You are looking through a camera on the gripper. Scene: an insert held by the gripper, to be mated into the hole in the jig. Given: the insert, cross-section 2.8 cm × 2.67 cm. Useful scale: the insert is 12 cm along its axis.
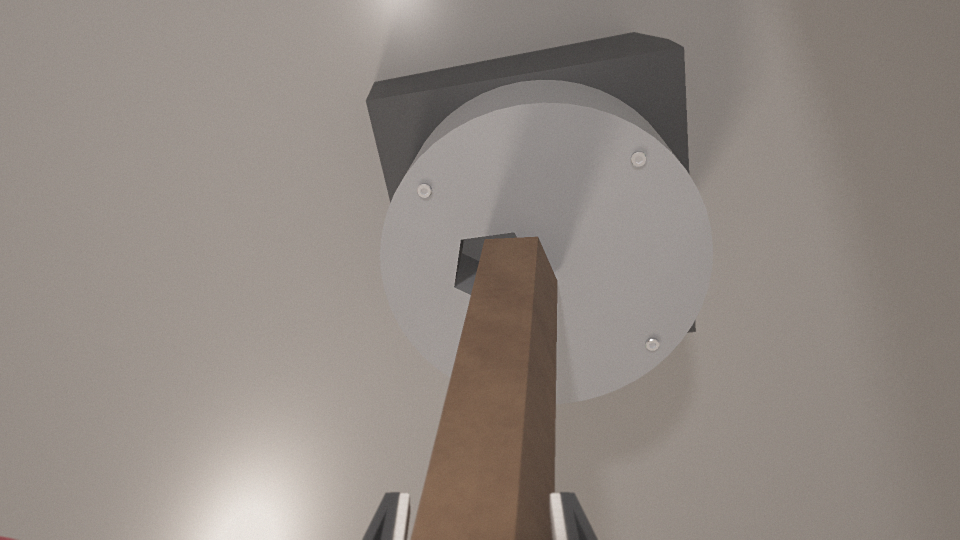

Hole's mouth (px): (493, 269)
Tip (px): (514, 270)
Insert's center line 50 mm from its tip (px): (501, 358)
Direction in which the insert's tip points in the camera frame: [0.11, -0.47, 0.88]
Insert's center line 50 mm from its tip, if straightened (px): (510, 351)
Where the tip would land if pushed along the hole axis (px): (514, 267)
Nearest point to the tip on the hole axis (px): (493, 272)

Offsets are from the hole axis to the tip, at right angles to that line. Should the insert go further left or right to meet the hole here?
left

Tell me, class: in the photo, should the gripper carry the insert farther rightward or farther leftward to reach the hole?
It should carry it farther leftward.

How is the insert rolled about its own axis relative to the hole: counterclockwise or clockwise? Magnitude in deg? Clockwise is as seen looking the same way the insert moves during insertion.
Clockwise, 4°

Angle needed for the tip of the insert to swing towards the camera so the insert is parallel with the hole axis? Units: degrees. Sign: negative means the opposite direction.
-3

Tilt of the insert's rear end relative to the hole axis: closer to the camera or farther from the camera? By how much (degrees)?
Farther, 3°

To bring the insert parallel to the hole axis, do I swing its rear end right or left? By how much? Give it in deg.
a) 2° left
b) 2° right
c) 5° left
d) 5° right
b

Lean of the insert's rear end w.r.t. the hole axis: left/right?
Left

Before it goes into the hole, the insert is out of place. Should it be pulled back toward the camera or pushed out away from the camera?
Pushed out

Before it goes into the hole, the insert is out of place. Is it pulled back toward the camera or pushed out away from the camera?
Pulled back
